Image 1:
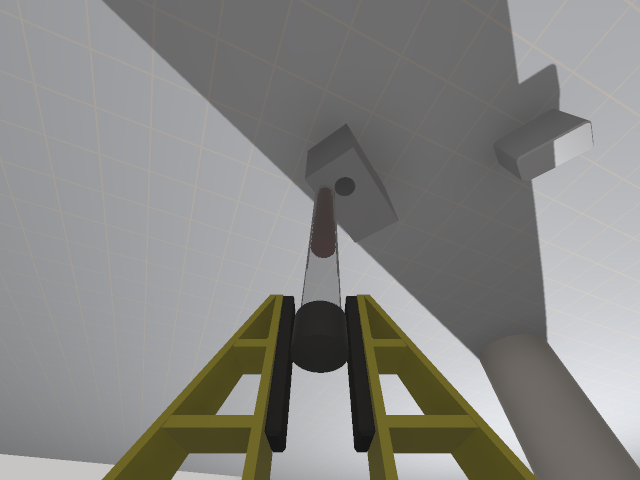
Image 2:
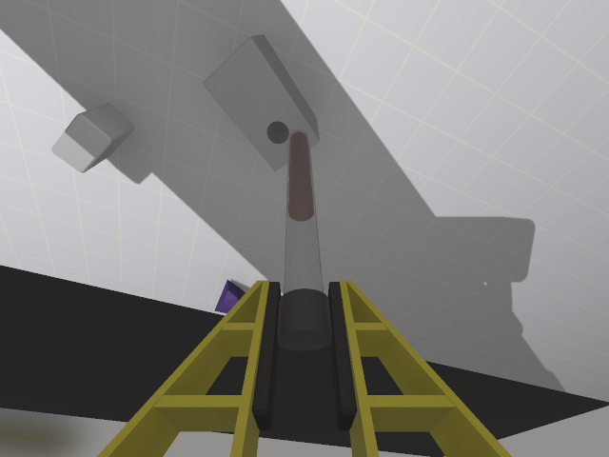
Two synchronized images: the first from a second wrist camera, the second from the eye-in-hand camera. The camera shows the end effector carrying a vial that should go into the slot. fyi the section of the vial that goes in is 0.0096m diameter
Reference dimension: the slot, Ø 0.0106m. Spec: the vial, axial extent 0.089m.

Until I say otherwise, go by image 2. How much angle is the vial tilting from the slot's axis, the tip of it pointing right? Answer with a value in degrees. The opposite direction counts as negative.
-3.2
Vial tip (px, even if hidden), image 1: (325, 194)
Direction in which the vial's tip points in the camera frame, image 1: [0.03, -0.50, 0.86]
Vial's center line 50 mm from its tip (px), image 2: (301, 214)
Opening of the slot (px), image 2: (277, 132)
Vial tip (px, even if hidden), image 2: (298, 138)
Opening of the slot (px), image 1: (344, 186)
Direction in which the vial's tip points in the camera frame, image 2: [-0.03, -0.72, 0.69]
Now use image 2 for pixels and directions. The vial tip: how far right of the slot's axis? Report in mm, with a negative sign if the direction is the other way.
10
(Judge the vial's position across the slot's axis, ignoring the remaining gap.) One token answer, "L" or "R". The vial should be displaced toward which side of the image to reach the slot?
L
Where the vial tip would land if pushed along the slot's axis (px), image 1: (324, 186)
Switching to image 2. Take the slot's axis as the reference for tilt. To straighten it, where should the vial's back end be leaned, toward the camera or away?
It should be leaned toward the camera.
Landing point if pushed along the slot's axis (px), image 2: (299, 133)
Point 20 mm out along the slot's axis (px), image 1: (348, 207)
